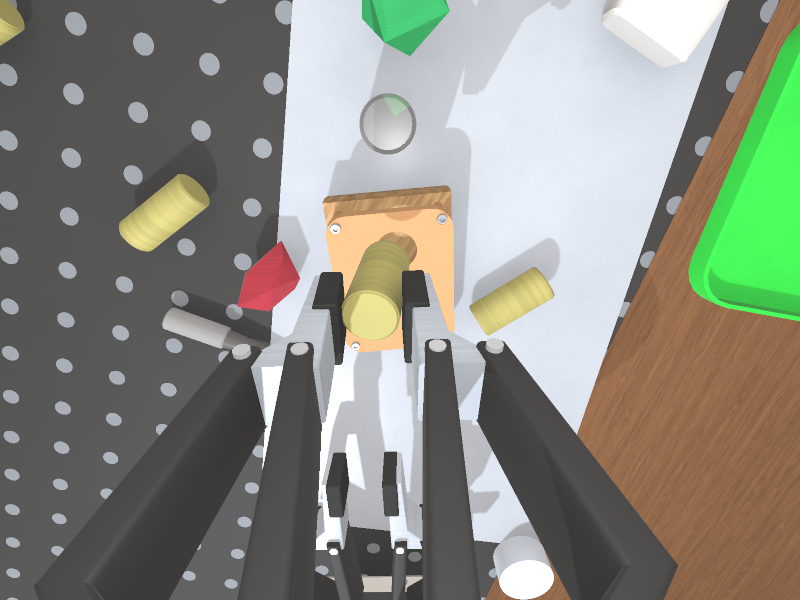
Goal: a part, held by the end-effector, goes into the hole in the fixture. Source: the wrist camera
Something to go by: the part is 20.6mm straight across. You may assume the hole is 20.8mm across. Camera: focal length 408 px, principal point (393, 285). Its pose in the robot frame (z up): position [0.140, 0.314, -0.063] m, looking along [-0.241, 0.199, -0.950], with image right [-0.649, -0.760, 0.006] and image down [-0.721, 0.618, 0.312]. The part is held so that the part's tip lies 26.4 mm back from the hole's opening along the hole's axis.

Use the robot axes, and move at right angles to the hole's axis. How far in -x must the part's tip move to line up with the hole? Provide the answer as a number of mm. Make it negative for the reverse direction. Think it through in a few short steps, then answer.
Move right ≈ 4.9 mm, along [-0.62, -0.79, -0.01]
Move away from the camera ≈ 8.2 mm, along [-0.77, 0.60, -0.23]
x: 4.9 × -0.62 + 8.2 × -0.77 = -9.4 mm
Final answer: 9.4
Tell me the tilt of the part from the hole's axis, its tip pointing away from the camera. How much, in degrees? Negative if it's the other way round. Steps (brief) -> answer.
If it were straight, the part would be seen about 28° from end-on
It's seen about 27° from end-on
Its rear end leans 28 - 27 = 1° towards the camera, so its tip points away from the camera
Final answer: 1
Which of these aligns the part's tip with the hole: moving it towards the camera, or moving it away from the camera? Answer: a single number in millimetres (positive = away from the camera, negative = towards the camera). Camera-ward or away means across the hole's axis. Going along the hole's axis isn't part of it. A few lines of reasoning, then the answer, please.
Tip at (386, 261), hole at (396, 250)
Gap along the axis ≈ 26.4 mm
Pushed straight in, it lands at (385, 236)
Its miss has a component of 15.0 px towards the camera
Scale that way ≈ 1.84 px/mm
Offset = 15.0 / 1.84 = 8.2 mm
Final answer: 8.2
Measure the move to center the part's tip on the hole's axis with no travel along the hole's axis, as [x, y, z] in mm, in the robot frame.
[-9.3, 1.1, -1.9]
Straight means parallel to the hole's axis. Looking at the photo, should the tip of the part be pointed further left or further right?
It should be pointed further left.
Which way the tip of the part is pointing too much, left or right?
It points too much to the right.
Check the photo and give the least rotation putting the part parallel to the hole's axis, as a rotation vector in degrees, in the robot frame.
[5, -6, 2]
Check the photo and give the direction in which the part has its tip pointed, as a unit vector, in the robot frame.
[0.07, -0.22, -0.97]
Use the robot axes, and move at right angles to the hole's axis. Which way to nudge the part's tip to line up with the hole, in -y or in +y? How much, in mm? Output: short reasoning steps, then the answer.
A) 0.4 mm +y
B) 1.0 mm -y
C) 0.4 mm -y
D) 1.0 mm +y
Move right ≈ 4.9 mm, along [-0.62, -0.79, -0.01]
Move away from the camera ≈ 8.2 mm, along [-0.77, 0.60, -0.23]
y: 4.9 × -0.79 + 8.2 × 0.6 = 1.0 mm
Final answer: D
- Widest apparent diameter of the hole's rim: 42 px
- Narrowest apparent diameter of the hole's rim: 37 px
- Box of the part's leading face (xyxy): [364, 241, 407, 280]
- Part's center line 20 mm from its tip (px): (379, 283)
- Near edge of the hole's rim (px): (395, 231)
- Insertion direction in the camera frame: [-0.03, -0.52, 0.85]
